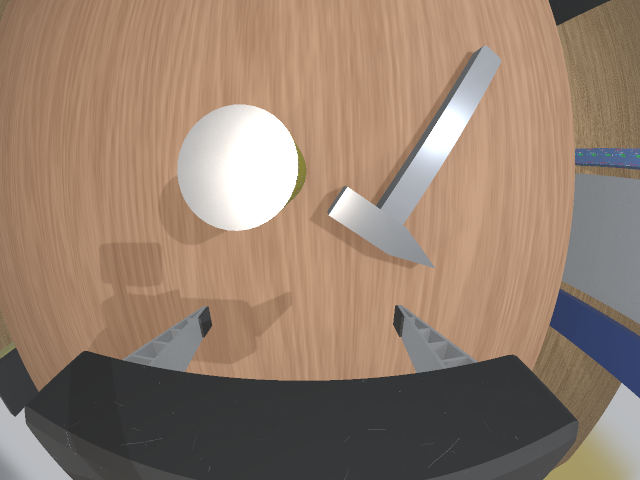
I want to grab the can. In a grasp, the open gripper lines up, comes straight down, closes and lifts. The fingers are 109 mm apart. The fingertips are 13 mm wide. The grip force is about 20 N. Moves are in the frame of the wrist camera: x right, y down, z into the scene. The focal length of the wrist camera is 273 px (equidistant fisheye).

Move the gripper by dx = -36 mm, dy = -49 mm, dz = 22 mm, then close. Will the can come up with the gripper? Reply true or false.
false
